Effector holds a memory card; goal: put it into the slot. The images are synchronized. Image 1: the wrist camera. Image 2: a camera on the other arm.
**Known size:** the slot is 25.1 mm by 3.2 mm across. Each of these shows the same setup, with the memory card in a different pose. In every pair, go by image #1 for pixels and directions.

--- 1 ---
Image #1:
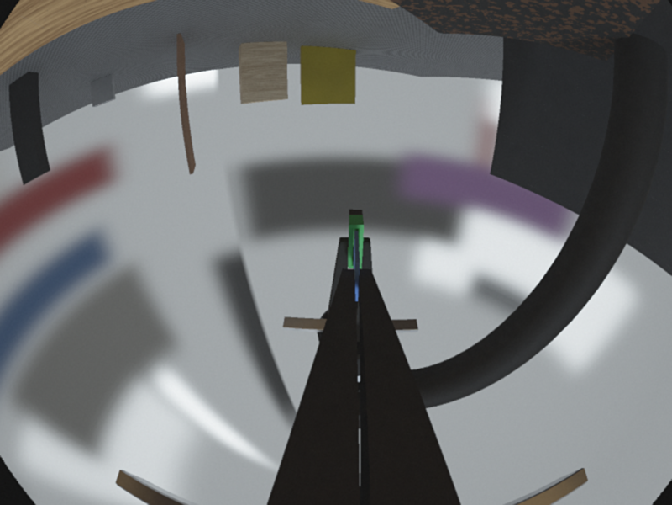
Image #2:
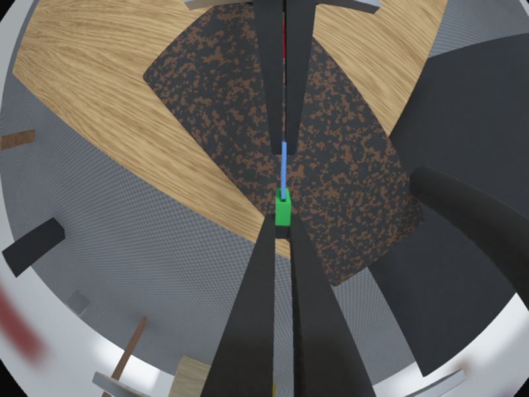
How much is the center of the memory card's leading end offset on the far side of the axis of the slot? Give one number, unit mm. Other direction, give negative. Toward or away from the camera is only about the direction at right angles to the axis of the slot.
0.0

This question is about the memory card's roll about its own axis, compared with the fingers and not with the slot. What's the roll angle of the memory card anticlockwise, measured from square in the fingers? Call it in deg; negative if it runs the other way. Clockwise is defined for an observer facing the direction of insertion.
0

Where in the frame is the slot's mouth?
(355, 247)

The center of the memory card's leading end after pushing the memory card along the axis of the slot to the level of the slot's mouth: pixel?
(355, 247)

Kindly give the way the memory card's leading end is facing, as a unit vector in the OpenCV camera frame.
[0.02, -0.50, 0.87]

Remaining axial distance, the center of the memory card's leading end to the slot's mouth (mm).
1.3 mm

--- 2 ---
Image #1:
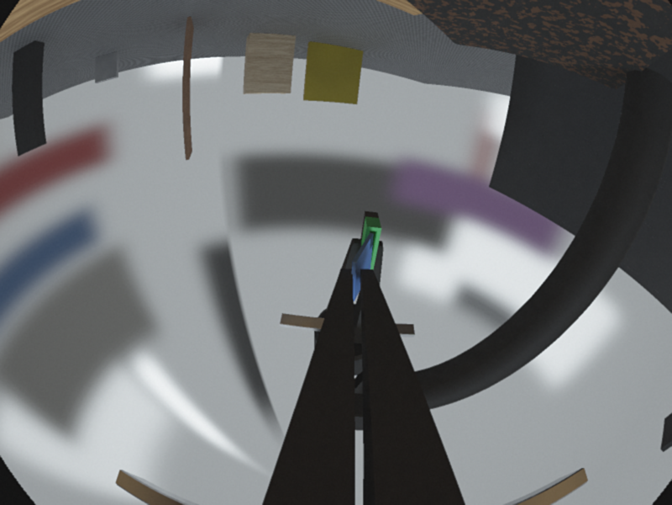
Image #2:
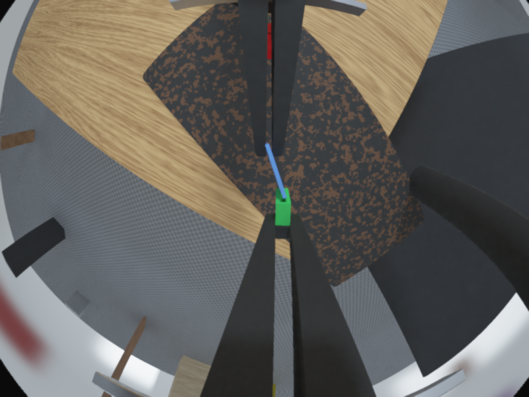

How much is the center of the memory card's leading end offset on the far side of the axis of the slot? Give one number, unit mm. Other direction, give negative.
-0.2

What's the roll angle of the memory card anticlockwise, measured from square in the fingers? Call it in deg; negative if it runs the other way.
0

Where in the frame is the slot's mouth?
(370, 250)

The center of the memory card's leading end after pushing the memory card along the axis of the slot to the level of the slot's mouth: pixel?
(370, 250)

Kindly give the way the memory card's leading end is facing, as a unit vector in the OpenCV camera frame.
[0.34, -0.44, 0.83]

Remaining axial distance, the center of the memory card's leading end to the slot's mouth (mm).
1.5 mm

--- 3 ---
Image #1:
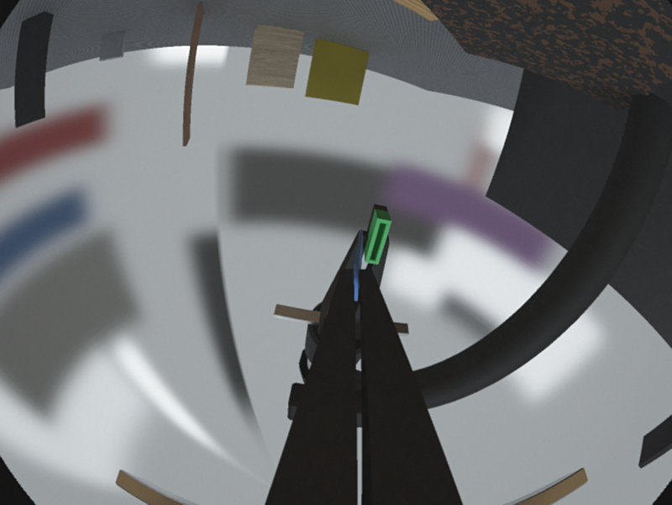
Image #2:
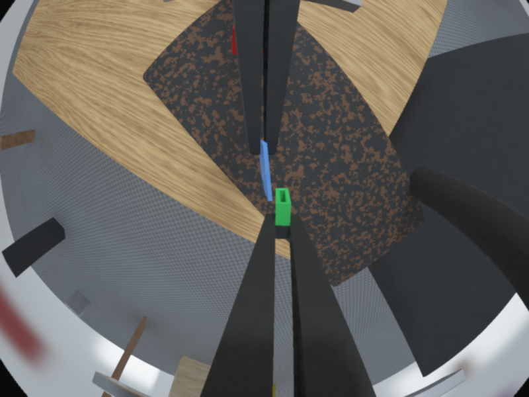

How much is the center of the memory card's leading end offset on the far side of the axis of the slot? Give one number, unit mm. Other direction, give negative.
0.5

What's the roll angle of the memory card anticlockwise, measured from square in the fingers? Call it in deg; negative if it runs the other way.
1

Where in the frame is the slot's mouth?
(377, 242)

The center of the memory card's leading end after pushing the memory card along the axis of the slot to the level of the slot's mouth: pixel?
(360, 245)

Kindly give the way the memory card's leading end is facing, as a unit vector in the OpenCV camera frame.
[0.13, -0.54, 0.83]

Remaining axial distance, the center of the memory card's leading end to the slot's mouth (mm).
2.1 mm

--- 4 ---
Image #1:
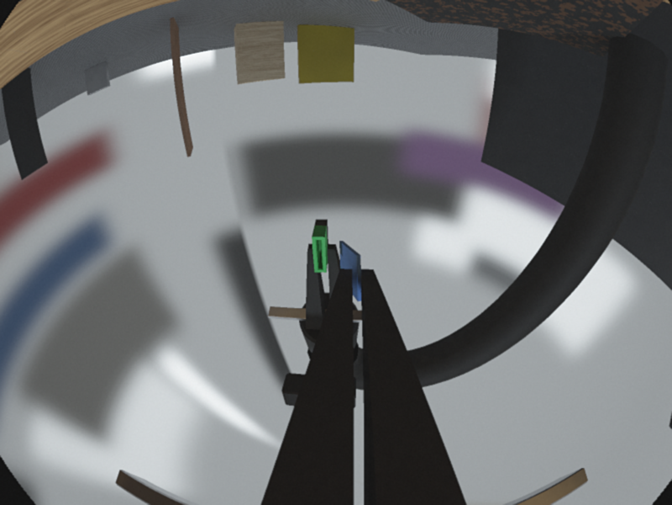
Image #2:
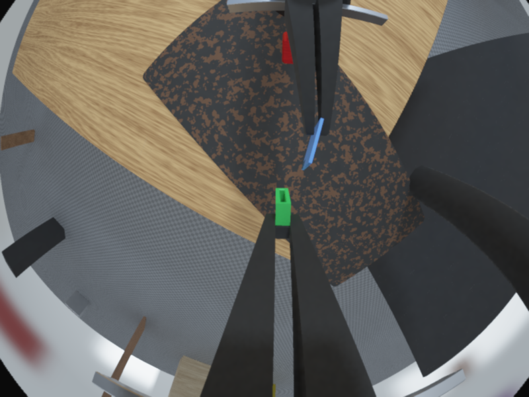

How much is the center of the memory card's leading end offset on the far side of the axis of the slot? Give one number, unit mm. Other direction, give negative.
-11.7

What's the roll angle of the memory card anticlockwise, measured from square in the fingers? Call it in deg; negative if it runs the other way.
3

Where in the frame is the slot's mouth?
(319, 255)

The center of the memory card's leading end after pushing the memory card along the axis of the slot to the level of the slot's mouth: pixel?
(342, 244)

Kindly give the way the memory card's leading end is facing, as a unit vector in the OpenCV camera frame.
[-0.27, -0.22, 0.94]

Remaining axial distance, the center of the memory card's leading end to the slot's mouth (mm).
16.5 mm
